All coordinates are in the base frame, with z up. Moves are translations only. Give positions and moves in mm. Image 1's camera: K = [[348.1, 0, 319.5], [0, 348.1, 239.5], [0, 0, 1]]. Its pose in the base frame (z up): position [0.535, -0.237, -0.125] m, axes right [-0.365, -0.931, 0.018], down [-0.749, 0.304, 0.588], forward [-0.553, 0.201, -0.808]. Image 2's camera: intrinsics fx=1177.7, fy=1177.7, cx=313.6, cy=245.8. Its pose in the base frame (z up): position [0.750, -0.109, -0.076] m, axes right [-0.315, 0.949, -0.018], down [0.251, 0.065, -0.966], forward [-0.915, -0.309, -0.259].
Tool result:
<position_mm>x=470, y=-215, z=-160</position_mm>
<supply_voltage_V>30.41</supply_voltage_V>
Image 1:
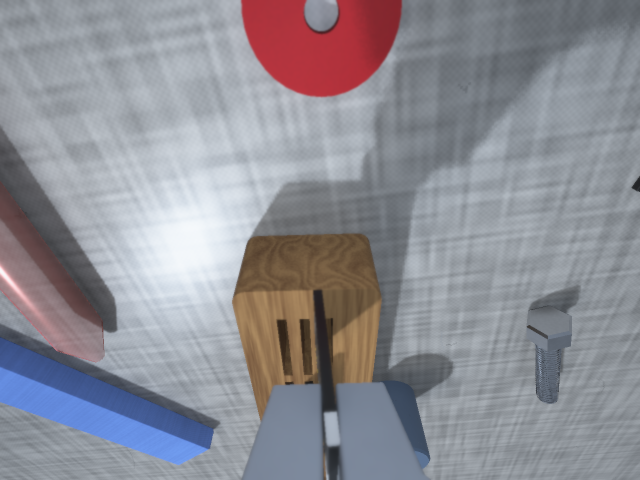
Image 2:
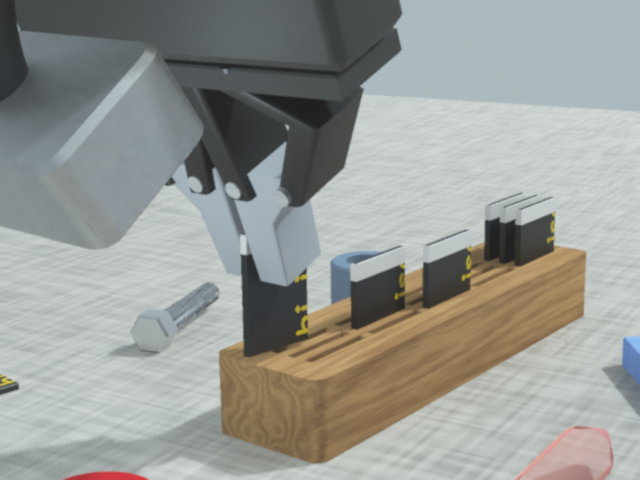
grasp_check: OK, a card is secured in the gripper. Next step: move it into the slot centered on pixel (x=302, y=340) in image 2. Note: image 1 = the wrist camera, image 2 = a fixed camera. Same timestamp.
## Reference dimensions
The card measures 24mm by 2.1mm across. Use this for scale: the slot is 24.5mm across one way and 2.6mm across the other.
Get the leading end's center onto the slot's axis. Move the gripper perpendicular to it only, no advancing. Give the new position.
x=456, y=-212, z=-160
